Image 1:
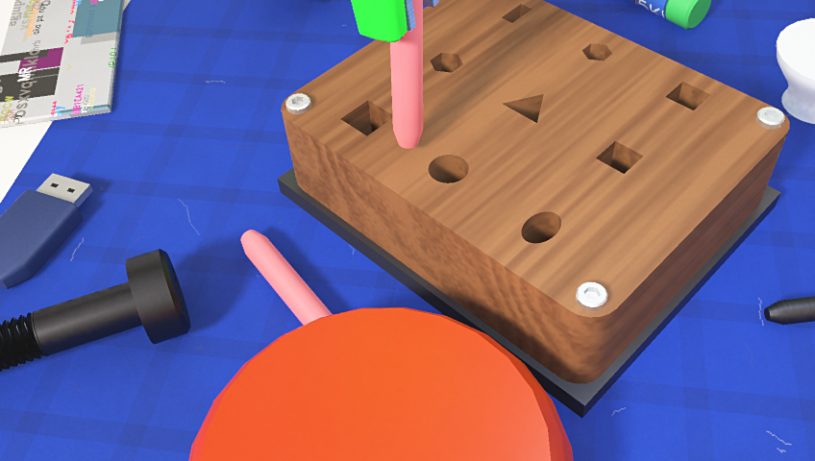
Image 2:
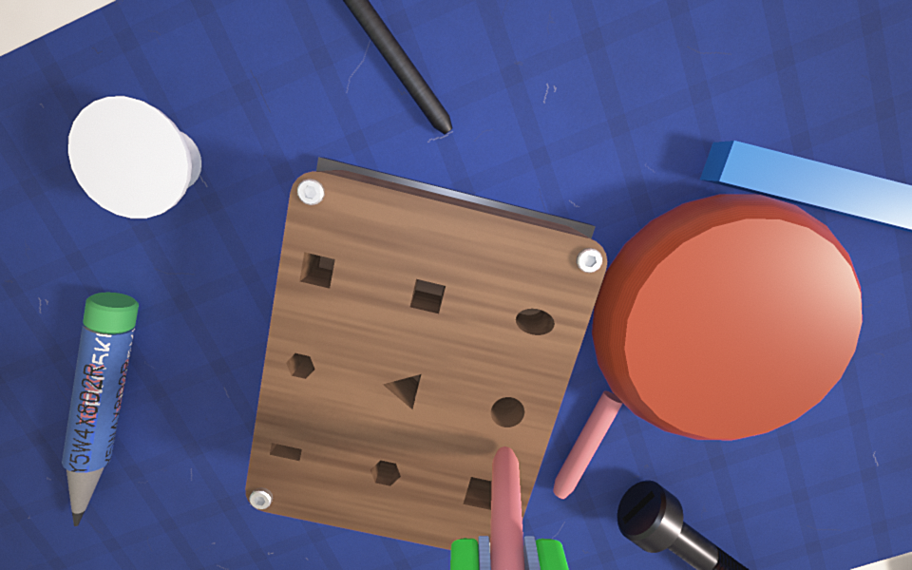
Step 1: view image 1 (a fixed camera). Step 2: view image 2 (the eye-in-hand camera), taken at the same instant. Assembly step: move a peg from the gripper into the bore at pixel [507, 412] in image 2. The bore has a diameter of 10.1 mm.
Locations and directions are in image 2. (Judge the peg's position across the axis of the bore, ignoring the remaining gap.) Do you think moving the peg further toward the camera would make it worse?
No
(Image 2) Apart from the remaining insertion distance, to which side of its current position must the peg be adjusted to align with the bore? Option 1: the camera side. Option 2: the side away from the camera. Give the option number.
1
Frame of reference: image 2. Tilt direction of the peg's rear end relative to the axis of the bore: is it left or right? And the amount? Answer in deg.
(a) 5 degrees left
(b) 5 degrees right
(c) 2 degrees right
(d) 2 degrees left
a
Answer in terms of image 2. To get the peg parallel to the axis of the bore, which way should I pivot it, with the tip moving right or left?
left
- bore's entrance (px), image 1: (448, 168)
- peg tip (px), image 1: (408, 142)
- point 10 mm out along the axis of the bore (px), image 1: (447, 138)
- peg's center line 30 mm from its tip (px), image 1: (406, 37)
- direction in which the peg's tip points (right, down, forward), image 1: [0.01, 0.71, 0.70]
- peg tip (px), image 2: (505, 454)
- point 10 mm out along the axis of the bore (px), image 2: (511, 431)
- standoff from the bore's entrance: 0.33 cm
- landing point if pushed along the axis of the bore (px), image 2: (504, 447)
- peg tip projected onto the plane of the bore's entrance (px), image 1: (409, 151)
